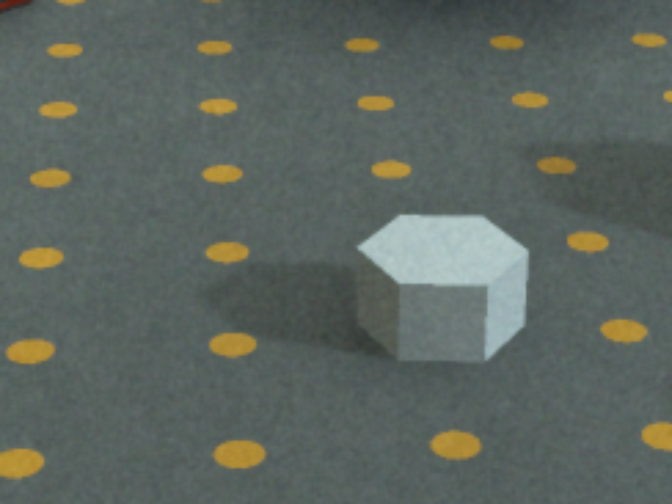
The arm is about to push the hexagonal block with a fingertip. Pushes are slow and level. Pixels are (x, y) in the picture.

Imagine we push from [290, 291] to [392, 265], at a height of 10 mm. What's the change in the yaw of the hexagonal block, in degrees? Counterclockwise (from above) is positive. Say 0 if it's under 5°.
-31
